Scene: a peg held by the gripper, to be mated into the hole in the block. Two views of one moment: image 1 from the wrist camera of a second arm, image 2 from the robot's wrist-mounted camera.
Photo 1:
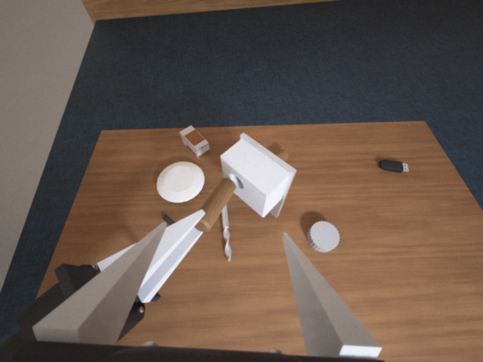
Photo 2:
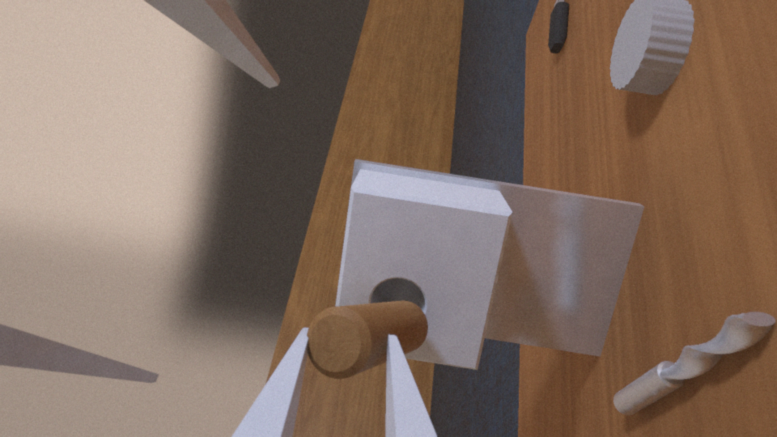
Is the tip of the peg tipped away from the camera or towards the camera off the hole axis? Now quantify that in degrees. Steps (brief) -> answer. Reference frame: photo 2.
Tip at (404,326)
50 mm back along its center line: (350,339)
If it were straight, that would be at (400,415)
The difference has a component of 60.2 px towards the camera
At about 3.28 px/mm, that's 60.2 / 3.28 = 18.4 mm
Its back end leans asin(18.4 / 50) = 22° that way, so its tip points away from the camera
So: Away, 22°
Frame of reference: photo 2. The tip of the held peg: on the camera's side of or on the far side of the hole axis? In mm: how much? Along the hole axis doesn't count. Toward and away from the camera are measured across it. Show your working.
Photo 2: tip at (404,326), hole at (397,304)
Photo 1: tip at (228,183), hole at (236,181)
Let g be the gap along the axis, d the offset away from photo 2's camera, and s the offset to the right in photo 2
s ≈ 3.1 mm
In photo 2 it looks 7.4 mm out along the axis: 0.43 g + 0.9 d - 0.02 s = 7.4
In photo 1 it looks 7.4 mm out along the axis: 0.94 g + 0.16 d + 0.3 s = 7.4
Solving: g = 6.0 mm, d = 5.4 mm
So: Far side, 5.4 mm
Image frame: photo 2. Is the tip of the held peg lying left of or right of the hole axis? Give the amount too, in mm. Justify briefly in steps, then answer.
Tip at (404,326), hole at (397,304)
Gap along the axis ≈ 5.9 mm
Pushed straight in, it lands at (405,318)
Its miss has a component of 8.6 px right
Scale that way ≈ 2.75 px/mm
Offset = 8.6 / 2.75 = 3.1 mm
So: Right, 3.1 mm
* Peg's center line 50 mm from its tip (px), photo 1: (205,217)
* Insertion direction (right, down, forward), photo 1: [0.69, -0.63, 0.36]
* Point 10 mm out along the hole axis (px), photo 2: (396,317)
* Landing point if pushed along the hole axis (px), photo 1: (232,180)
